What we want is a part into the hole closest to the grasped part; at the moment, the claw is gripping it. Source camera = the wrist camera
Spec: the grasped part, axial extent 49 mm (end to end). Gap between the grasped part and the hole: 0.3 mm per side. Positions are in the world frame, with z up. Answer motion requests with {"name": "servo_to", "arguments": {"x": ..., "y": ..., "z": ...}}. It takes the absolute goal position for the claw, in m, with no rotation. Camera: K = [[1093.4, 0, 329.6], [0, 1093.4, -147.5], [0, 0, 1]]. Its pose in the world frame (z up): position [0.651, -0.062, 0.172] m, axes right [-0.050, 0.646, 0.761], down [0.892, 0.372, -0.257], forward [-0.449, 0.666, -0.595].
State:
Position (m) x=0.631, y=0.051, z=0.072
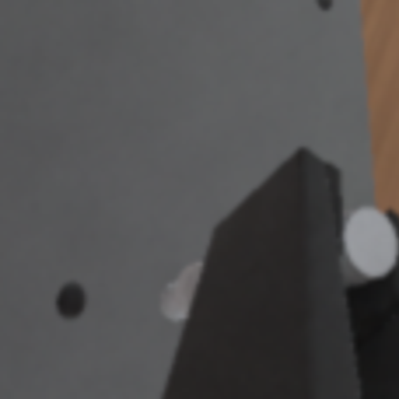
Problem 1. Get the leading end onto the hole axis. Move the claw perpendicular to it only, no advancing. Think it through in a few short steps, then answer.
Now at x=0.631, y=0.051, z=0.072
Move by x=0.000, y=-0.002, z=0.000
x: 0.631 + 0.000 = 0.631
y: 0.051 - 0.002 = 0.049
z: 0.072 + 0.000 = 0.072
Answer: {"name": "servo_to", "arguments": {"x": 0.631, "y": 0.049, "z": 0.072}}
